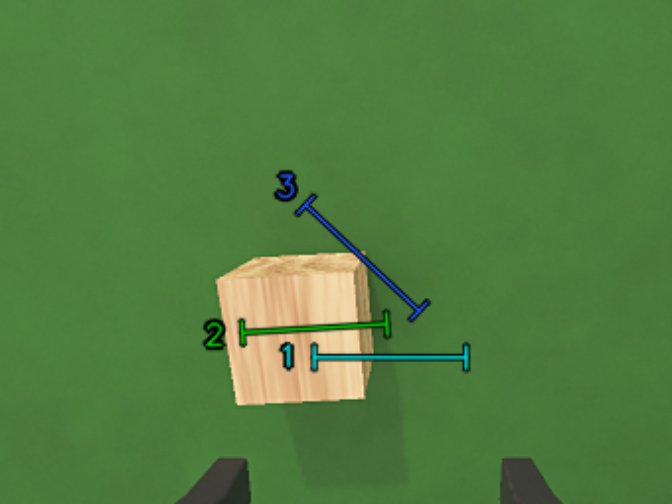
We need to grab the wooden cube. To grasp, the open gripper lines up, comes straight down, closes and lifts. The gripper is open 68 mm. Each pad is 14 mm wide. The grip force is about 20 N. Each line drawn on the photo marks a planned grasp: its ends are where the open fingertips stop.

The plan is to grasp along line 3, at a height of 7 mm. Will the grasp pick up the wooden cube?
No.
